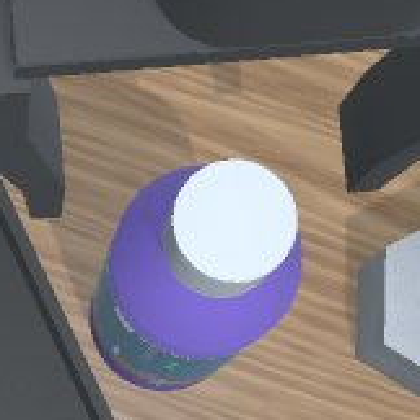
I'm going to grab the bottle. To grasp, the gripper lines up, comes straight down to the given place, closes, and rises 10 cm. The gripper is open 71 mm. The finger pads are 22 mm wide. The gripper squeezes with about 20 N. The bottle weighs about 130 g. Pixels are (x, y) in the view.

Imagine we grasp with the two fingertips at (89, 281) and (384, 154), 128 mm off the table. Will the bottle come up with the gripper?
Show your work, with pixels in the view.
Way in: clear.
Between the pads: nothing. They close 7 mm short of it.
Answer: No
